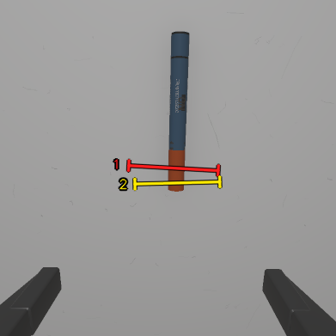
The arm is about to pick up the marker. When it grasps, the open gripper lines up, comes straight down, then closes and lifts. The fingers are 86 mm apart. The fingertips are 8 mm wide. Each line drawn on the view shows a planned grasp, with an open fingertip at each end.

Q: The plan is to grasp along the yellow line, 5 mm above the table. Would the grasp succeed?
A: Yes.
